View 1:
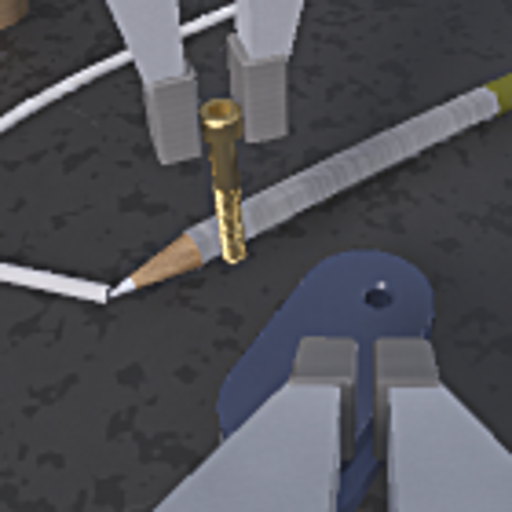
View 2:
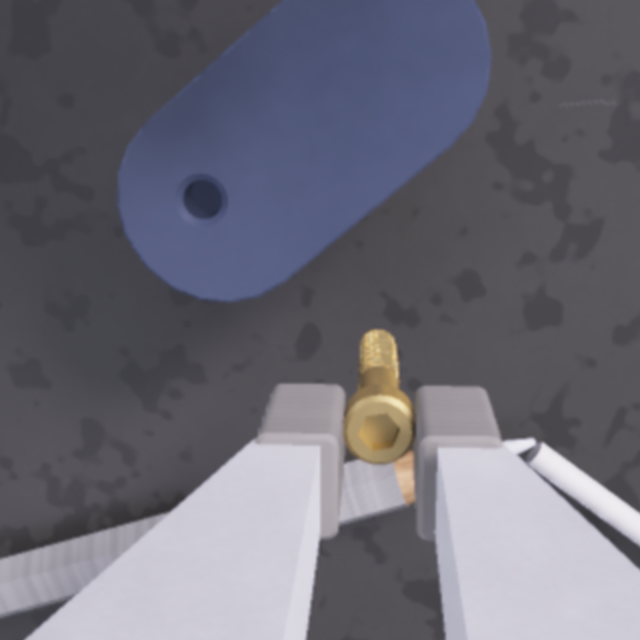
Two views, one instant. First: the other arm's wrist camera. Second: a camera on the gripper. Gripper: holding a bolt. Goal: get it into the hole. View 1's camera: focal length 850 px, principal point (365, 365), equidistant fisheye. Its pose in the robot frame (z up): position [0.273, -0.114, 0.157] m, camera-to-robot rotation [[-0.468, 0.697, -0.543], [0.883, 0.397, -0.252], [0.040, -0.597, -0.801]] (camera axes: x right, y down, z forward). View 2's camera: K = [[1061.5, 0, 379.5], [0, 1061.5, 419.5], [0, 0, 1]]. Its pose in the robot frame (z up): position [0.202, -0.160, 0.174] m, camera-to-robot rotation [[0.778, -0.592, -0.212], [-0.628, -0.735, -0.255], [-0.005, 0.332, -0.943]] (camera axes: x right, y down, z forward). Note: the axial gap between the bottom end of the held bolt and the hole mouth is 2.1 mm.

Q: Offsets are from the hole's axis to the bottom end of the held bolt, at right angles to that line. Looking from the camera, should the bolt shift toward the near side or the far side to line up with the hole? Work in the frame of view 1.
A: Near side
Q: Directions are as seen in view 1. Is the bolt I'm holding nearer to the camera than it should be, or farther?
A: It's farther than it should be.
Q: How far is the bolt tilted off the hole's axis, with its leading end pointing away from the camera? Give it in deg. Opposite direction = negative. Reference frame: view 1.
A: 1
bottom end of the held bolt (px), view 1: (234, 253)
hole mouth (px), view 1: (378, 295)
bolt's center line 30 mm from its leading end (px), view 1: (222, 140)
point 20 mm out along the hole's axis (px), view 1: (383, 222)
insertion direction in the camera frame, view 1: [-0.04, 0.60, 0.80]
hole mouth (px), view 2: (201, 200)
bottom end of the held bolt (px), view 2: (377, 346)
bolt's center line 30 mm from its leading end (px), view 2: (379, 412)
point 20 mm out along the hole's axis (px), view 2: (173, 224)
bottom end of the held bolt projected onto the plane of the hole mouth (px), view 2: (378, 342)
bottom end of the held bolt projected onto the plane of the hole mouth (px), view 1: (235, 260)
